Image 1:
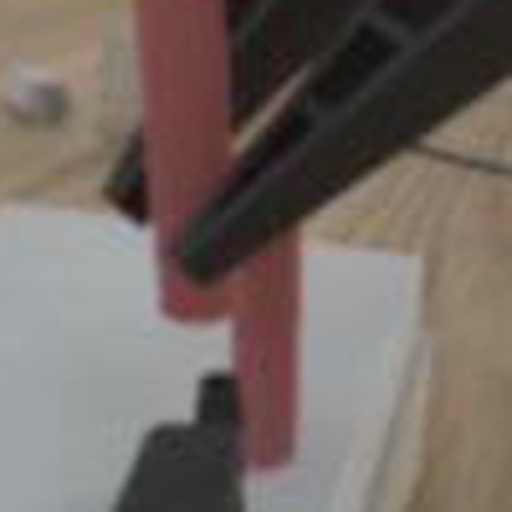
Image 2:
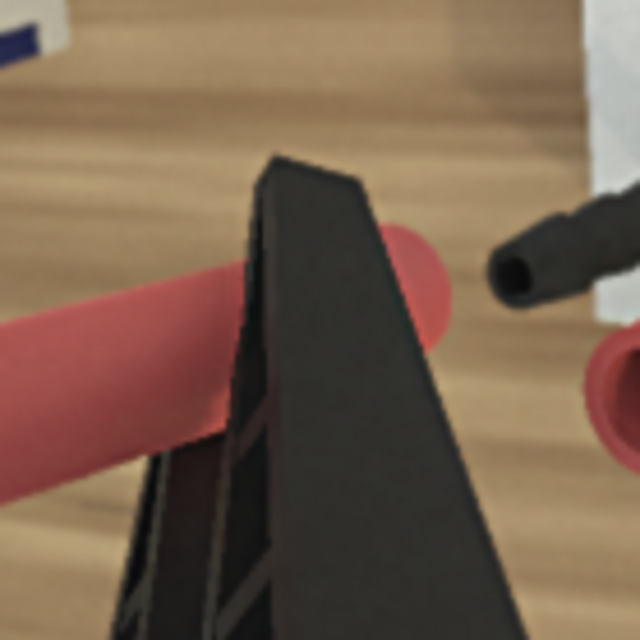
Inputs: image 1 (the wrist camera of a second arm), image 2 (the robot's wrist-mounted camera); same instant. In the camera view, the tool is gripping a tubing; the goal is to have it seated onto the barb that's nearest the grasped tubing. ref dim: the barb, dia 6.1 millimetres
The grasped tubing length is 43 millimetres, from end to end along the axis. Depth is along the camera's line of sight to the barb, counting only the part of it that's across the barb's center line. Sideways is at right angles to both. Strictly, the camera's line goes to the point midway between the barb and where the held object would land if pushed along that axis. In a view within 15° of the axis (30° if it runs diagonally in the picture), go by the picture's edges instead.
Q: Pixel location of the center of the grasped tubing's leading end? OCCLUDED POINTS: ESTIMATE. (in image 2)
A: [395, 291]
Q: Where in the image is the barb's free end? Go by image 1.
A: [219, 381]
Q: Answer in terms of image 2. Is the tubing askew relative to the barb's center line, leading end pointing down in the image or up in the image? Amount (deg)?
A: 2 degrees down
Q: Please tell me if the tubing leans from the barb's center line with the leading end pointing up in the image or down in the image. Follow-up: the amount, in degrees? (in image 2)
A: 2 degrees down
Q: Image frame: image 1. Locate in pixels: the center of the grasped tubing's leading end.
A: [200, 307]
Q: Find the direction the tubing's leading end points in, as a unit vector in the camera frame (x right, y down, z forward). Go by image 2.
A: [0.58, -0.03, 0.81]
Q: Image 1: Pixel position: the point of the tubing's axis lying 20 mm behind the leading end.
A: [187, 136]
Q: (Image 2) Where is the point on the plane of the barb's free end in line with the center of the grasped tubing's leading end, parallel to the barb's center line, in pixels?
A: [493, 251]
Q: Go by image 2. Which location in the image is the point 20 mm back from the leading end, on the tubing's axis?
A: [193, 355]
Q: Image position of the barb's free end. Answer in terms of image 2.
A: [514, 277]
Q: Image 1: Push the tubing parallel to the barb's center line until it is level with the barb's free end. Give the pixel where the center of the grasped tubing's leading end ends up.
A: [201, 387]
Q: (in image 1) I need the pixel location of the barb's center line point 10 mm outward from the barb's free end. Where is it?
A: [218, 306]
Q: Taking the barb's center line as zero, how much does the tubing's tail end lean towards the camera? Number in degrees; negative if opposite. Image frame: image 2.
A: +6
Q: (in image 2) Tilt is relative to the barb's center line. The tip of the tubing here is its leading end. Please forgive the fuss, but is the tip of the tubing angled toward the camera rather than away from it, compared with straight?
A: No
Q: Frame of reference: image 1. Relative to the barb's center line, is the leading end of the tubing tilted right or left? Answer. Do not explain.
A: Right
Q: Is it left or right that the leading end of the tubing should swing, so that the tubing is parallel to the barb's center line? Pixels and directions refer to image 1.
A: Left
